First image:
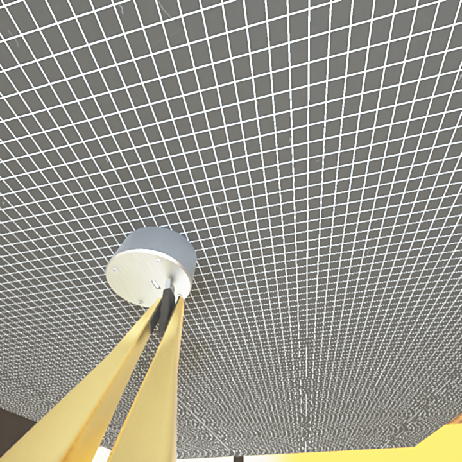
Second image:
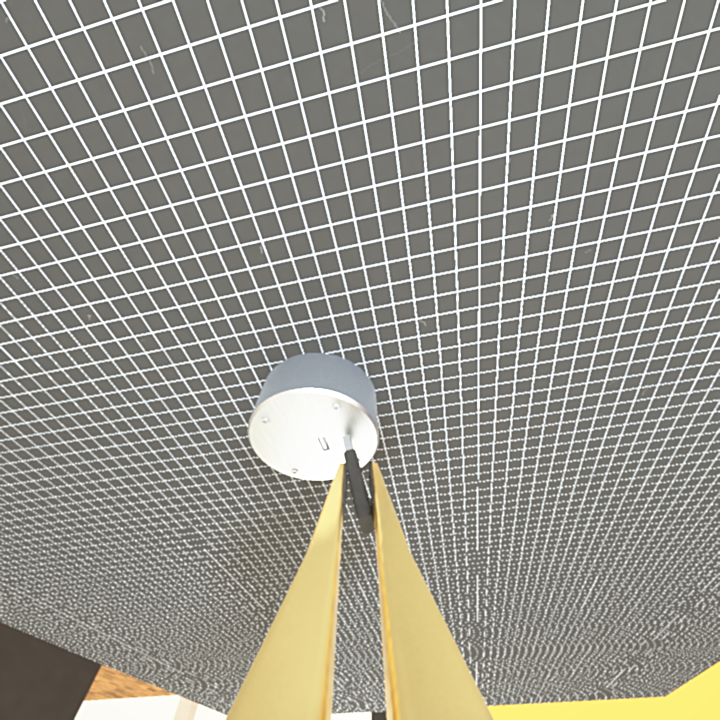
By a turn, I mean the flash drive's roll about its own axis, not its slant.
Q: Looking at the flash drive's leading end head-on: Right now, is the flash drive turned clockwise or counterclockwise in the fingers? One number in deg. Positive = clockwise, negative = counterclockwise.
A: 12
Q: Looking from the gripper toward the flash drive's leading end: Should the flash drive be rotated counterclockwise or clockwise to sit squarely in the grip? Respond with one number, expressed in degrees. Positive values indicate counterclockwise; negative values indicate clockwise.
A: -12
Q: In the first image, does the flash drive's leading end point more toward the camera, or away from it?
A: away
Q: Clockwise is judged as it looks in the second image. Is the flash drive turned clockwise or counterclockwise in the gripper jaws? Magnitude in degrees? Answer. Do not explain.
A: counterclockwise, 12°
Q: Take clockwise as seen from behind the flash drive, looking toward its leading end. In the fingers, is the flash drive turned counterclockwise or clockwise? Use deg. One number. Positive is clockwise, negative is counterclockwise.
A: -12
